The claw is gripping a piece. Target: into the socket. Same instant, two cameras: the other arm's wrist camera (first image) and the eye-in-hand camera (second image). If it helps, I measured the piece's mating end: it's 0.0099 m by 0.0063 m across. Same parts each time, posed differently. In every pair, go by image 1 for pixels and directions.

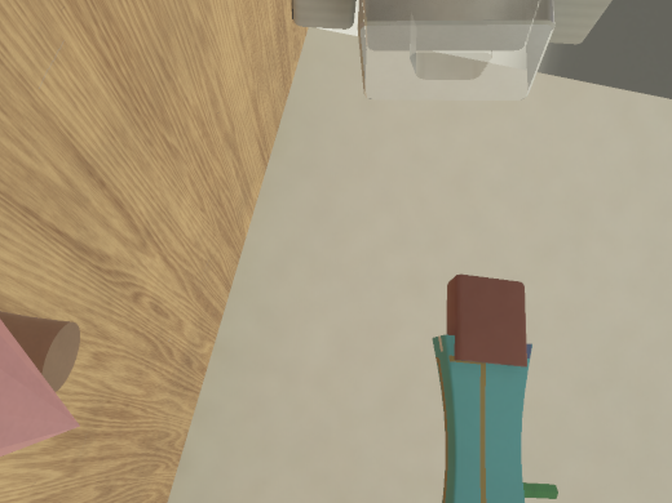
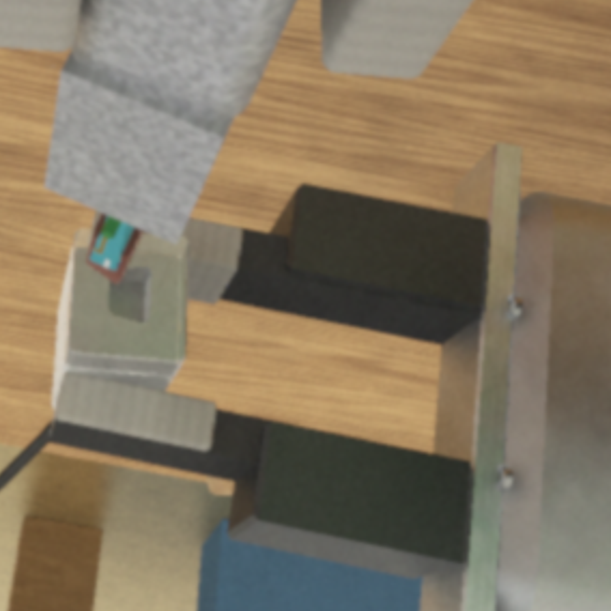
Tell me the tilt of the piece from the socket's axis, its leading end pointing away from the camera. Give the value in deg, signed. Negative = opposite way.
0
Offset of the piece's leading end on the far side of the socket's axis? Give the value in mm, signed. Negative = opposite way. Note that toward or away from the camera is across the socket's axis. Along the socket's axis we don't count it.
6.9
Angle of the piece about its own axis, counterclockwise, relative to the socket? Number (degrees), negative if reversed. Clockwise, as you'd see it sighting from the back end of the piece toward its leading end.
-21
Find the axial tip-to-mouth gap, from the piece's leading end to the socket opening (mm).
29.4 mm

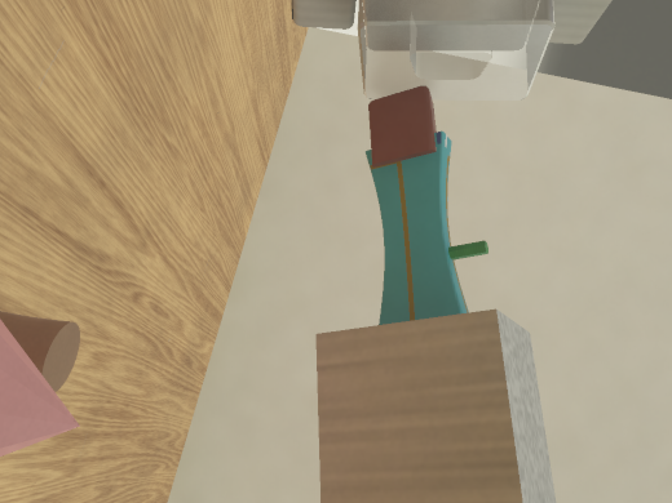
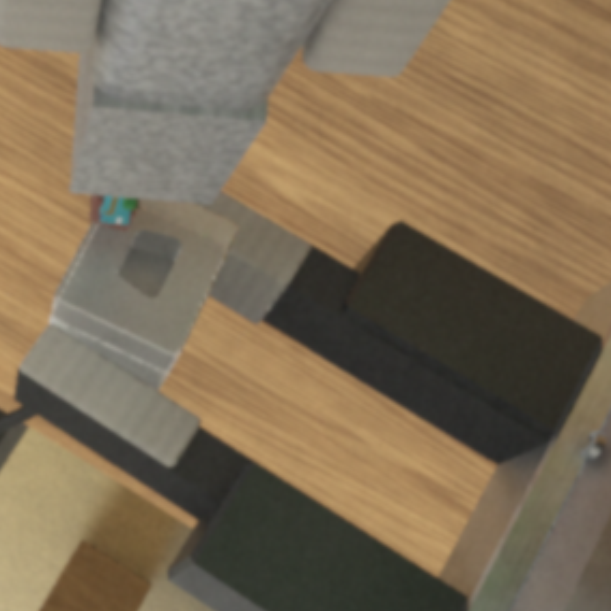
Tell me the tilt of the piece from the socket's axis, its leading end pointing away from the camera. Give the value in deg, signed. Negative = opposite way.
3
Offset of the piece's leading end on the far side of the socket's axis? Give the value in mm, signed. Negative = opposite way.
9.3
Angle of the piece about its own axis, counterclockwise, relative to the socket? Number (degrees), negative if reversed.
22
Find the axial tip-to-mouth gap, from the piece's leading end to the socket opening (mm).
0.7 mm

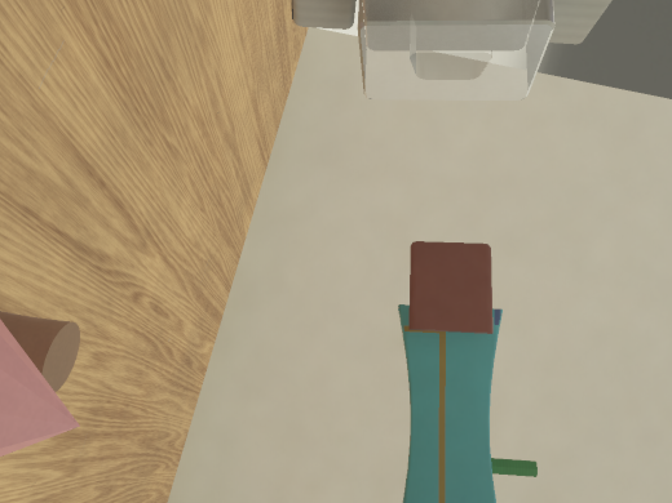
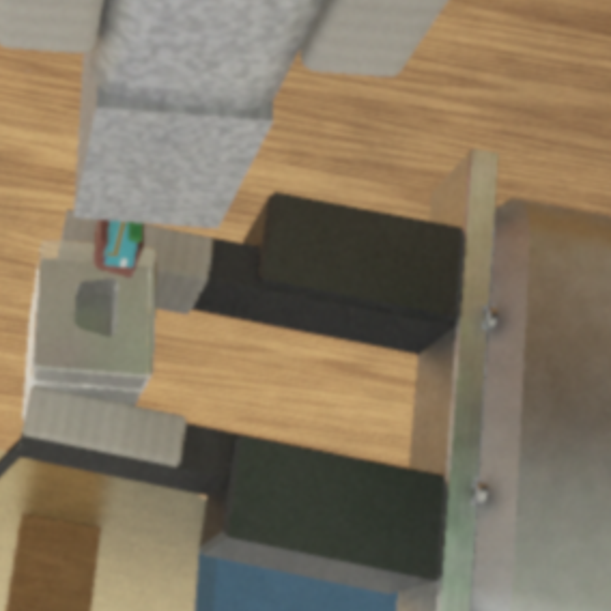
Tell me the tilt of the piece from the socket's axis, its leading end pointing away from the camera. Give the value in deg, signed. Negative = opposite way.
0
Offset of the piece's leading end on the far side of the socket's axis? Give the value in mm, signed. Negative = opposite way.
0.0
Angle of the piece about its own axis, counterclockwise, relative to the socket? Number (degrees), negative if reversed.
0
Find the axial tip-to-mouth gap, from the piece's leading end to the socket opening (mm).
26.5 mm

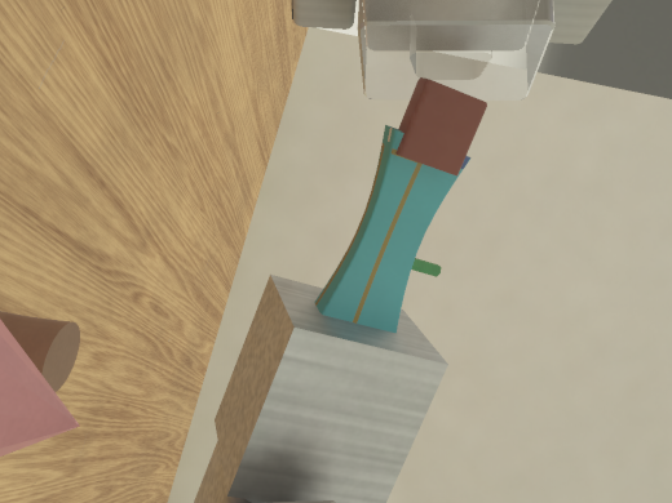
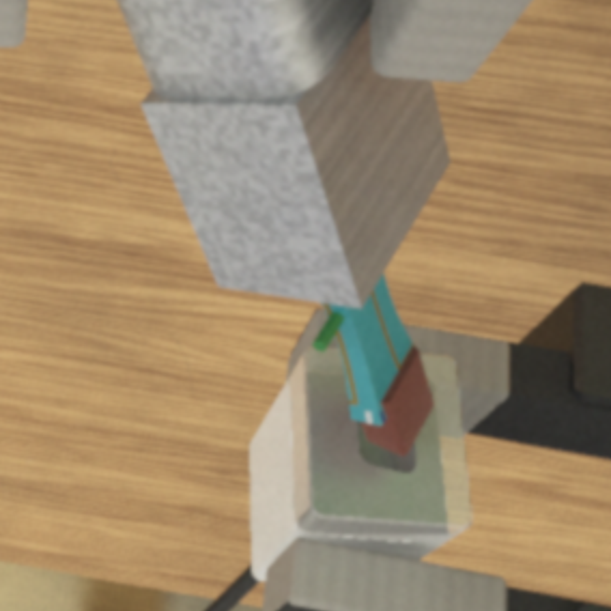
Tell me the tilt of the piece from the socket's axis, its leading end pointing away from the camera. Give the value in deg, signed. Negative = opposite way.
-26
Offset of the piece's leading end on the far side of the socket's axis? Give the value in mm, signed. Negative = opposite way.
-0.5
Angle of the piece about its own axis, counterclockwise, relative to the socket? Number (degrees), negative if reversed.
-28
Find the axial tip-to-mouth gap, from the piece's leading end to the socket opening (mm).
3.8 mm
